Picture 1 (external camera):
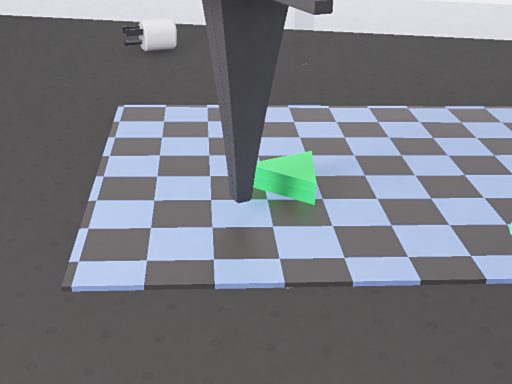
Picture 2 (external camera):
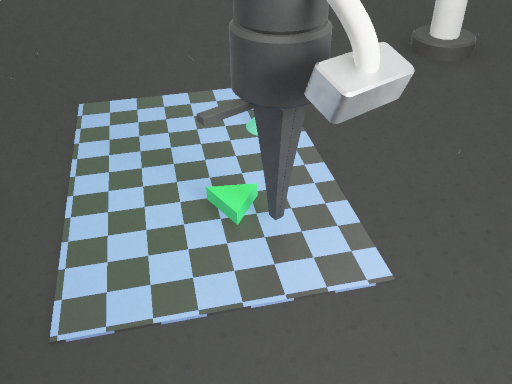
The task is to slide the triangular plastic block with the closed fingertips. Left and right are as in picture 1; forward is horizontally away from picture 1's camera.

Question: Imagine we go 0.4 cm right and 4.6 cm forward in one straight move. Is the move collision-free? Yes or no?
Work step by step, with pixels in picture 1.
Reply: Path of the gripper's tip: [240, 199] to [249, 165]
Height above the table: 0.7 cm to 0.7 cm
After 2.5 cm, a finger hits the triangular plastic block at [249, 165].
Answer: No
